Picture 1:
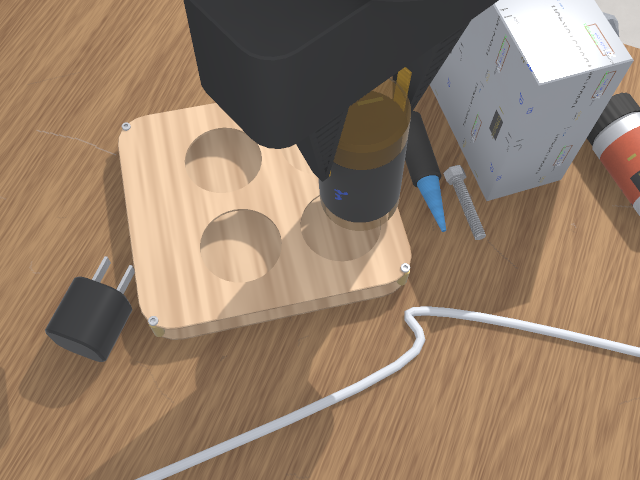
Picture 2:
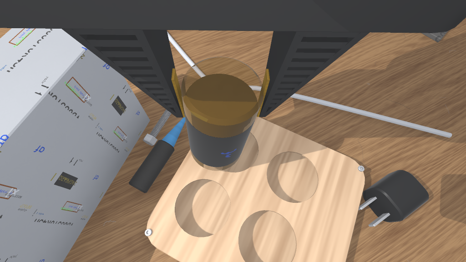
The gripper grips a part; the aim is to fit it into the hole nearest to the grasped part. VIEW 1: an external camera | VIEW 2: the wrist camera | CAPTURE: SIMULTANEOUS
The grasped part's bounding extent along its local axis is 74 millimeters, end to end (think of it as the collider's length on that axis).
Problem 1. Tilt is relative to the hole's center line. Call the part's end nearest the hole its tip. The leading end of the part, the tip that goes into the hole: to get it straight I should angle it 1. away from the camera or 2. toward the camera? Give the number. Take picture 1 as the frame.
2
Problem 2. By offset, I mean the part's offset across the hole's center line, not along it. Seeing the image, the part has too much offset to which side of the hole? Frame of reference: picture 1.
The right
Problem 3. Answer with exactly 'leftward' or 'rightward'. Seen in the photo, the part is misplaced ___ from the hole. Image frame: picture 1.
rightward
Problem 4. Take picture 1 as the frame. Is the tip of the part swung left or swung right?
It's swung right.
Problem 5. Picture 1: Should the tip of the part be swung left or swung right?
It should be swung left.
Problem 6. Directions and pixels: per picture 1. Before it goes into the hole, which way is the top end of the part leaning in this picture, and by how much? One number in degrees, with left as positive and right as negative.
2.6°
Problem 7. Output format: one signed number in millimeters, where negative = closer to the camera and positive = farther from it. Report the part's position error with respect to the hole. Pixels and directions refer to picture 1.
11.1
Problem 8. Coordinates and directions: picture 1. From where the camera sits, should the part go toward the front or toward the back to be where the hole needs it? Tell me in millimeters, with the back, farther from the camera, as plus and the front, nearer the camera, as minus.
-11.1 mm
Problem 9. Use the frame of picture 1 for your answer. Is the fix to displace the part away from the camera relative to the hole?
No
